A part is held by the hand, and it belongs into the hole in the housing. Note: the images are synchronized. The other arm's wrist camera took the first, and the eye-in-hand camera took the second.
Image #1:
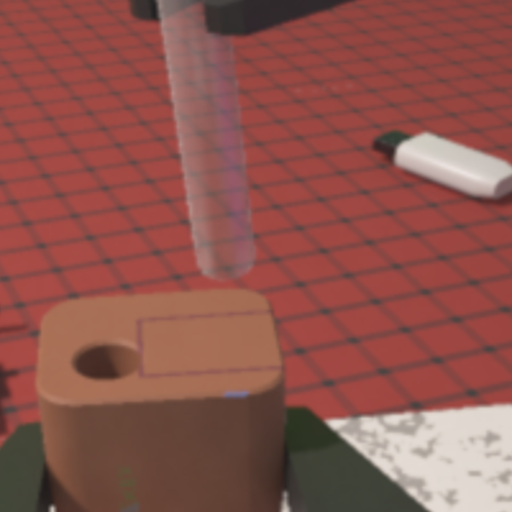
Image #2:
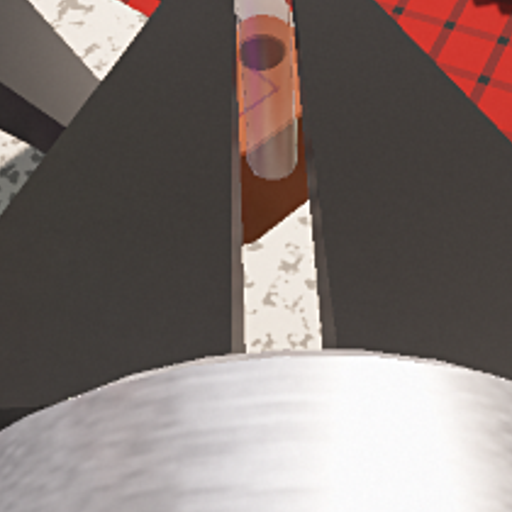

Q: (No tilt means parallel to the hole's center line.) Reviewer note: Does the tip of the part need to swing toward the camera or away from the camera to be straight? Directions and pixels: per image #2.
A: The tip needs to swing 9° away from the camera.

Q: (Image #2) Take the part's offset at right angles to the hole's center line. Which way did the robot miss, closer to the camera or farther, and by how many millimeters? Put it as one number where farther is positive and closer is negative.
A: -27 mm

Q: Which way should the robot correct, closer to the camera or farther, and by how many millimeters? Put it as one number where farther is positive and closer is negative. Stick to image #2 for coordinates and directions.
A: +27 mm
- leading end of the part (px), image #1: (226, 264)
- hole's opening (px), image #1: (108, 359)
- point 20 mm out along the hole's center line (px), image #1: (95, 216)
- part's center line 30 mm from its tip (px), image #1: (201, 67)
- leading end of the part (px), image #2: (272, 164)
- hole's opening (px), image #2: (260, 51)
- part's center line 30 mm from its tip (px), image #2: (263, 11)
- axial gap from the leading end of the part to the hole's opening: 1 mm
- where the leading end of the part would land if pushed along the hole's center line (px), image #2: (273, 167)
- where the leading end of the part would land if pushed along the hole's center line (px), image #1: (226, 268)
